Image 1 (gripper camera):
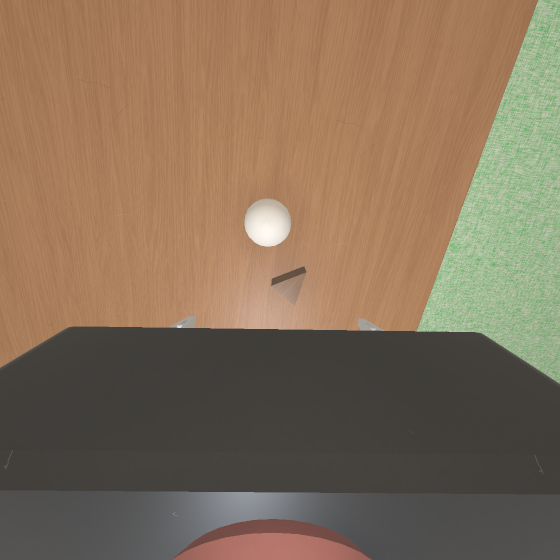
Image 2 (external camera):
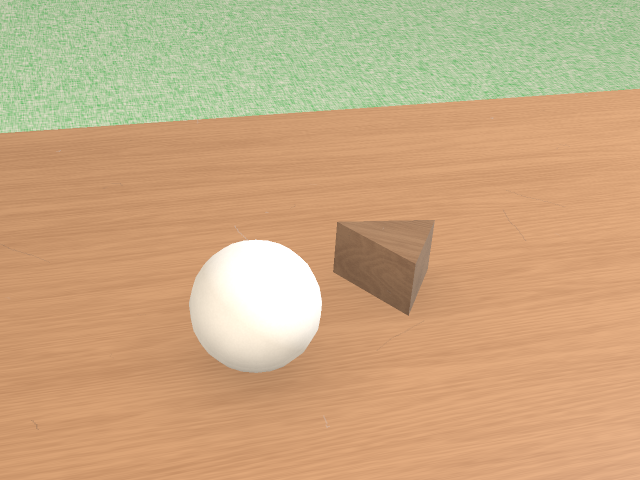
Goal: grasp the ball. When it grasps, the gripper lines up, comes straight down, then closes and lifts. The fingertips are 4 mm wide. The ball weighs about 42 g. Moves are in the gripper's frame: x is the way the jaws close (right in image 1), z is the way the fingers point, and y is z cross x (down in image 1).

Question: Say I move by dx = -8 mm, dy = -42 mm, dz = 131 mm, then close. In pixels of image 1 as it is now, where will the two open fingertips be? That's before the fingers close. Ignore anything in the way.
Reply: [226, 225] and [316, 227]

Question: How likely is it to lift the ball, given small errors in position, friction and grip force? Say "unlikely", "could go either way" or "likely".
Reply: likely

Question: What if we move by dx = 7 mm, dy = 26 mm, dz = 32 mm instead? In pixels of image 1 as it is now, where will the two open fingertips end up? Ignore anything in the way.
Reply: [222, 330] and [349, 332]

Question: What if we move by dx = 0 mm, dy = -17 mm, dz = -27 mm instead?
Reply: [171, 314] and [381, 317]

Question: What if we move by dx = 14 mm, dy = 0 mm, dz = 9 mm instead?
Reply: [222, 312] and [374, 314]

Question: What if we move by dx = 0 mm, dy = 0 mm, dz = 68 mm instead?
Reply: [221, 281] and [333, 283]

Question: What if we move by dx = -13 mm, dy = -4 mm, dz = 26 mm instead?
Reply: [188, 295] and [327, 297]

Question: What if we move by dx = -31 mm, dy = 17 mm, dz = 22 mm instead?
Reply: [164, 324] and [301, 326]

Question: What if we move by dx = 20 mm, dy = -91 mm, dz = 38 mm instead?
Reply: [234, 159] and [389, 162]
